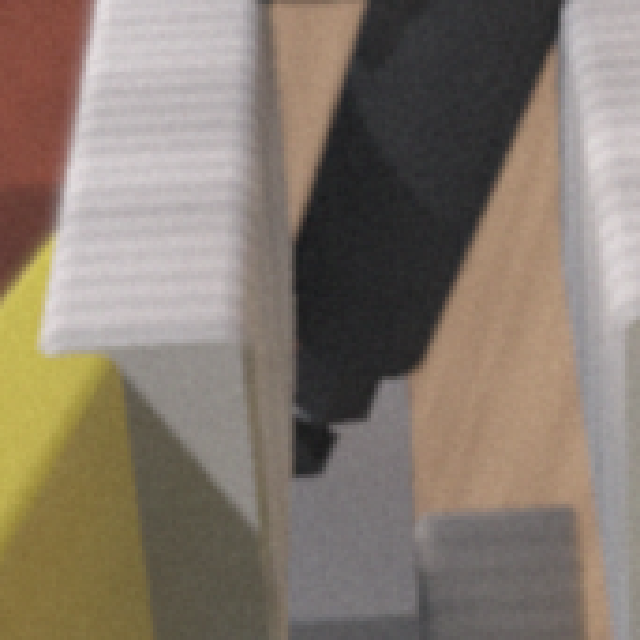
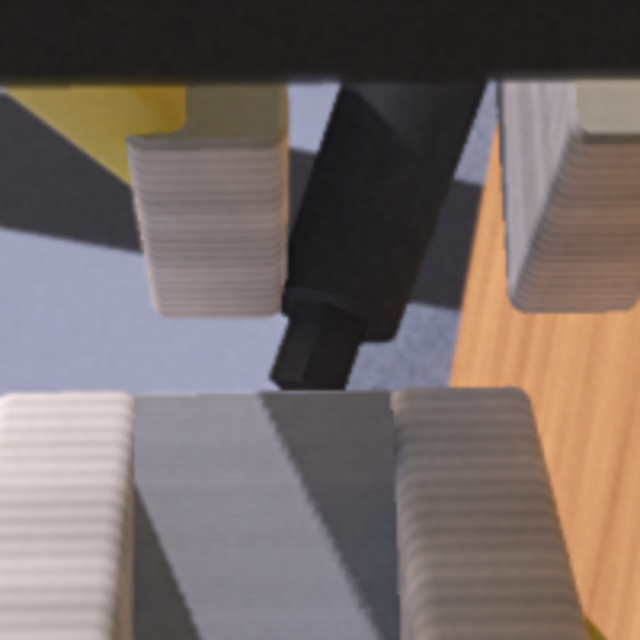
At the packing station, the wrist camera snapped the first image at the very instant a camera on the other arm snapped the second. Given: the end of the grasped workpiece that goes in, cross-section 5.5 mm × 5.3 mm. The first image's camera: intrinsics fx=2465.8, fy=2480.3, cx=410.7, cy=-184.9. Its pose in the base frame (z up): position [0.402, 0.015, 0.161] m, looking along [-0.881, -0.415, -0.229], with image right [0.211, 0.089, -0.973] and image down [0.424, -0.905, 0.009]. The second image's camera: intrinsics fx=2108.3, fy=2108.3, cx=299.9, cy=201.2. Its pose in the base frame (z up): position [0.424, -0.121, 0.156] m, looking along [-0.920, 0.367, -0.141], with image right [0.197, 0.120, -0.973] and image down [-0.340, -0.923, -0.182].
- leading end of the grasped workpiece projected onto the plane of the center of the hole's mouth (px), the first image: [329, 446]
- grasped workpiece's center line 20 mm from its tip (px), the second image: [392, 143]
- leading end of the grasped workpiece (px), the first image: [325, 399]
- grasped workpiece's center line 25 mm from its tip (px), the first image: [446, 58]
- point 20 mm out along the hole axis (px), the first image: [264, 176]
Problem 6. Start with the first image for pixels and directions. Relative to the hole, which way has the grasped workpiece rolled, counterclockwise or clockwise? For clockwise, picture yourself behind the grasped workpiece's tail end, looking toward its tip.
counterclockwise
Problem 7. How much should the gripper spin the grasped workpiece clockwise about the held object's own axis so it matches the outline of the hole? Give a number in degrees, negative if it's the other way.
27.9
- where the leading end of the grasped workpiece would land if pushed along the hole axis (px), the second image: [307, 443]
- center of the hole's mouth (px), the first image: [289, 448]
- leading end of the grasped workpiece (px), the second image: [306, 393]
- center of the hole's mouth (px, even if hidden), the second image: [271, 444]
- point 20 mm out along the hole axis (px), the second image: [267, 175]
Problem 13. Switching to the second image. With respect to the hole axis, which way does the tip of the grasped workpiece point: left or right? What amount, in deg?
left, 19.6°
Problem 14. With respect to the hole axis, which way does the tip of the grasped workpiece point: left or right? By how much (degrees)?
left, 19.6°
